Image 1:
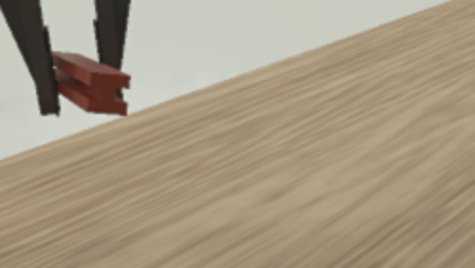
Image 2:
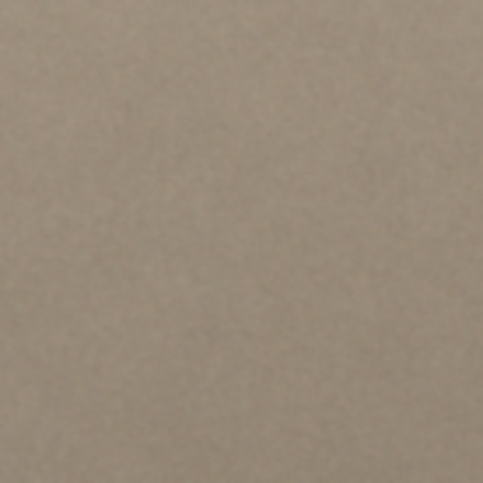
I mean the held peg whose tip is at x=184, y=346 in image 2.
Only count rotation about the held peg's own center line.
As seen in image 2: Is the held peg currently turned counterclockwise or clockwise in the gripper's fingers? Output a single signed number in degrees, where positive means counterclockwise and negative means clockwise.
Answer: 14
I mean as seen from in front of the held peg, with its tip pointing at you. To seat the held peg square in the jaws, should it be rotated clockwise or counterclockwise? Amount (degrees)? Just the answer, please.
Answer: counterclockwise, 14°
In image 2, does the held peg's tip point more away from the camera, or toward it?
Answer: away
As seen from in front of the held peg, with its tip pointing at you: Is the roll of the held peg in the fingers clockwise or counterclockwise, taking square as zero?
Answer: clockwise
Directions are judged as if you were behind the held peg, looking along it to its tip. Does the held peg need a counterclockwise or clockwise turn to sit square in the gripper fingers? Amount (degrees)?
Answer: clockwise, 14°
